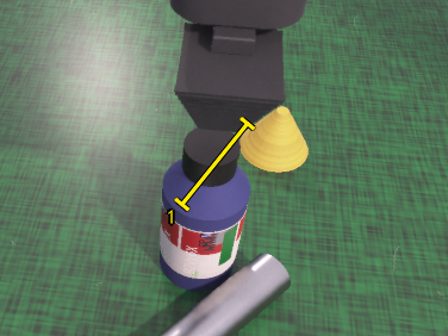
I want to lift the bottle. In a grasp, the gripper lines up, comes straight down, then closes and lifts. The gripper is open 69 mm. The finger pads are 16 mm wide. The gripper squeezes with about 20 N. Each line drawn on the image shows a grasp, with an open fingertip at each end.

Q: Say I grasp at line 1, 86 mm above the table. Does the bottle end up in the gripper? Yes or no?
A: Yes
